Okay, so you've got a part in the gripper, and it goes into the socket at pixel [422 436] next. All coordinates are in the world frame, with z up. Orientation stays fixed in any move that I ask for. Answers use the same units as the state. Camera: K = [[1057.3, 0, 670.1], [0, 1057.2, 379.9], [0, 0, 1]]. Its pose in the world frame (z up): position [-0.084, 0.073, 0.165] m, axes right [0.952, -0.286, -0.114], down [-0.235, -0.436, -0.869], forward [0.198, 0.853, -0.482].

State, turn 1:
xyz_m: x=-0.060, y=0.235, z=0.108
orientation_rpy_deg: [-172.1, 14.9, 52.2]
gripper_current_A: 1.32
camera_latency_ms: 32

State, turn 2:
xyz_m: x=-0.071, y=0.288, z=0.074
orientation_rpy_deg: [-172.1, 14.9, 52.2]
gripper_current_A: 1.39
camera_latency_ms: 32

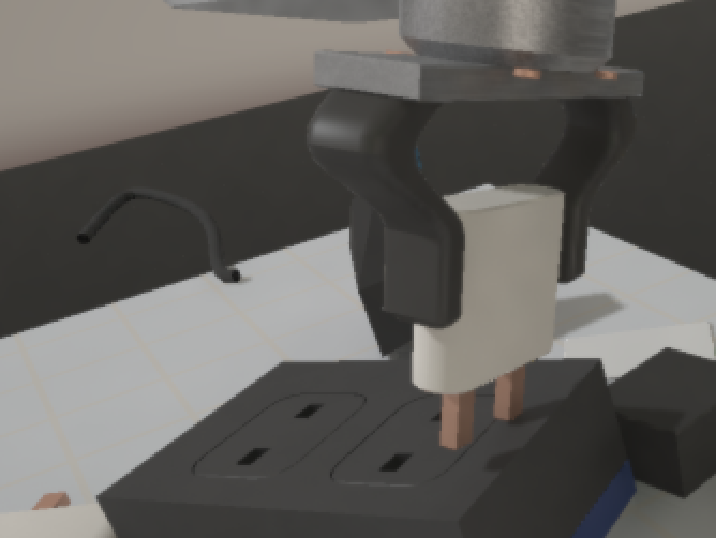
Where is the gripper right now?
x=-0.071, y=0.288, z=0.074
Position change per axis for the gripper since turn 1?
x=-0.011, y=0.053, z=-0.034
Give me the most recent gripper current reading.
1.39 A
